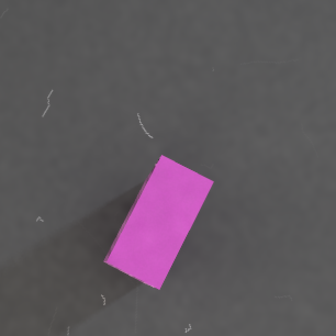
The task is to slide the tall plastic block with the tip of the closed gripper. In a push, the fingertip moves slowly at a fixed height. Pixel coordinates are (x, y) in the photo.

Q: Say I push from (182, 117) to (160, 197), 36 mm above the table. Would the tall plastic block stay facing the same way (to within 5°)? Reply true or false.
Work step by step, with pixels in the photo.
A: In the photo, it goes mostly down.
The center of mass is at (151, 226).
The push's line passes through the center of mass.
Pushing down, through the center of mass, slides it with almost no turn.
Answer: true
